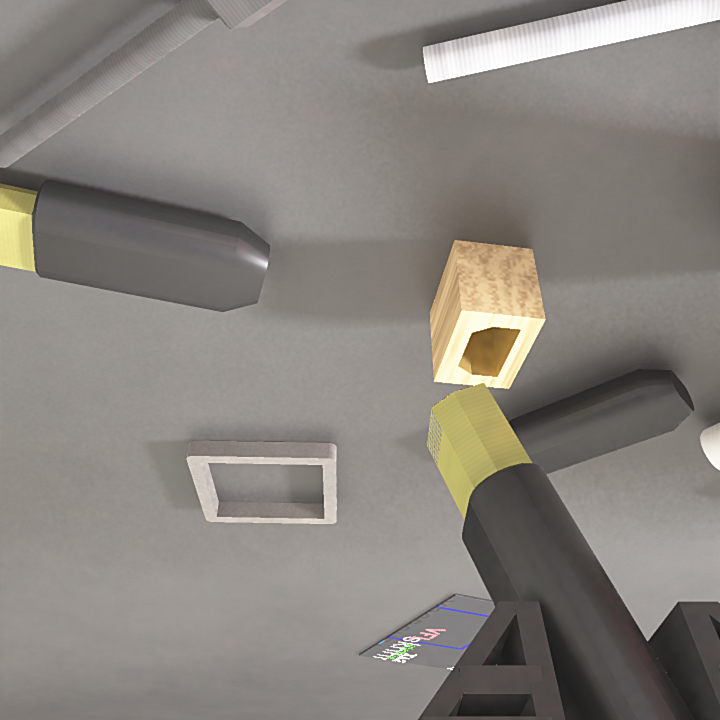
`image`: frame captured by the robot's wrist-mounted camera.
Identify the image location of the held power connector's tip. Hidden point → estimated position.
(453, 418)
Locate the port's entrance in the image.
(486, 352)
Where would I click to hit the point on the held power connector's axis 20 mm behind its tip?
(517, 535)
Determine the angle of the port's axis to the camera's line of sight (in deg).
52
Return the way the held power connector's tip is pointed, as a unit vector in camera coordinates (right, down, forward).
[-0.34, -0.72, 0.60]
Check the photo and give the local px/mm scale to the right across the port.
5.5
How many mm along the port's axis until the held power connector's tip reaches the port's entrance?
26 mm
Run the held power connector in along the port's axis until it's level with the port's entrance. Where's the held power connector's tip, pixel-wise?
(443, 289)
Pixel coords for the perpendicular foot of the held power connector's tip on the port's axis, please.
(501, 475)
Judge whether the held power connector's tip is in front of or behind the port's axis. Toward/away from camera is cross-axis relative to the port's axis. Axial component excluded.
in front
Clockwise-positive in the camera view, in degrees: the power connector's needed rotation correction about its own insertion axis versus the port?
9°
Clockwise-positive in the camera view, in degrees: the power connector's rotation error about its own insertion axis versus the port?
-9°
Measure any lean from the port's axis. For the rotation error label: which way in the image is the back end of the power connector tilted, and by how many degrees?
Right, 21°
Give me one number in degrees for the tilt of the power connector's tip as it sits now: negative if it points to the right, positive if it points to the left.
+21°
